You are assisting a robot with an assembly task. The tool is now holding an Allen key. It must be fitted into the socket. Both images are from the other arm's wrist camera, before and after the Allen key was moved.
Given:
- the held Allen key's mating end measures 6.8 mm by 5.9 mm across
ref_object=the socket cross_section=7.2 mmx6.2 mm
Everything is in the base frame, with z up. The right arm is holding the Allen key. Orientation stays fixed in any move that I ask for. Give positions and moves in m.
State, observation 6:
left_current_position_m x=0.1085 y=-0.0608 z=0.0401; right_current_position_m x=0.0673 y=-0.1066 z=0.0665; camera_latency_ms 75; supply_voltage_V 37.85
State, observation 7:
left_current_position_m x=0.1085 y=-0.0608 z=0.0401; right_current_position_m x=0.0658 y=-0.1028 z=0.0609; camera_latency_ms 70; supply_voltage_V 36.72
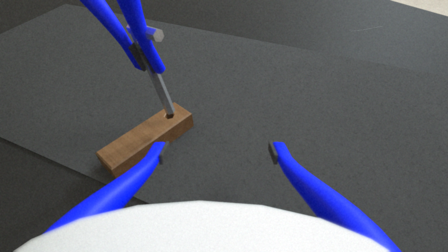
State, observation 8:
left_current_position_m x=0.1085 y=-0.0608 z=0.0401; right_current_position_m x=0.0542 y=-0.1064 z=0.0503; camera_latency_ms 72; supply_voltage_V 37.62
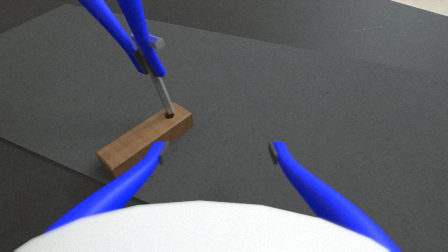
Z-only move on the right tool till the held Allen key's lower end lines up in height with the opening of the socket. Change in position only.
x=0.0000 y=0.0000 z=-0.0006
